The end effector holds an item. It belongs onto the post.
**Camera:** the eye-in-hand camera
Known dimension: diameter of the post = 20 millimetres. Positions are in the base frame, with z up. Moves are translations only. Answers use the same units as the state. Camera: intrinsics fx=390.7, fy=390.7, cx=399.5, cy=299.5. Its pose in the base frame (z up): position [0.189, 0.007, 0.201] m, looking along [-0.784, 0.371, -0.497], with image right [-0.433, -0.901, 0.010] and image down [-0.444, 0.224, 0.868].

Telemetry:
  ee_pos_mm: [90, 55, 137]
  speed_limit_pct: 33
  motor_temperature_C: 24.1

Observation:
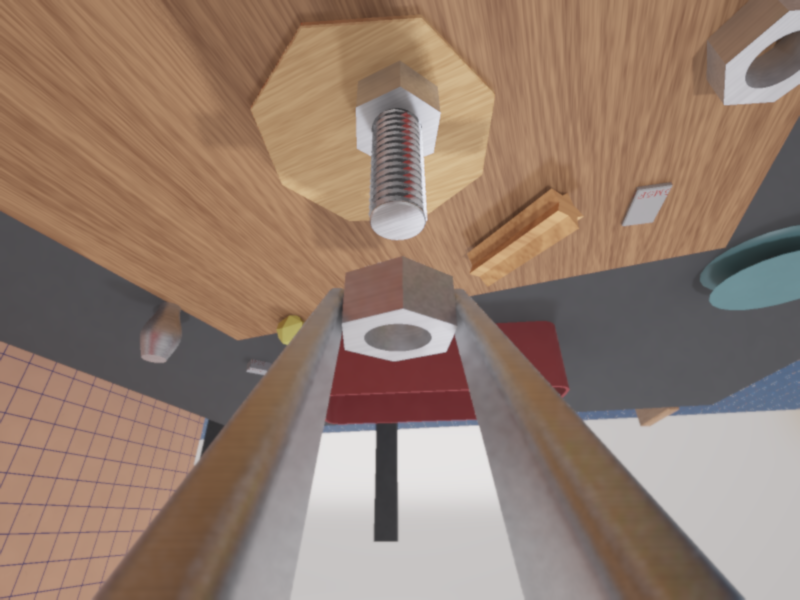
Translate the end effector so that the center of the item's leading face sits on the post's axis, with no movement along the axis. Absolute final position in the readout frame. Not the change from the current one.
[94, 53, 137]
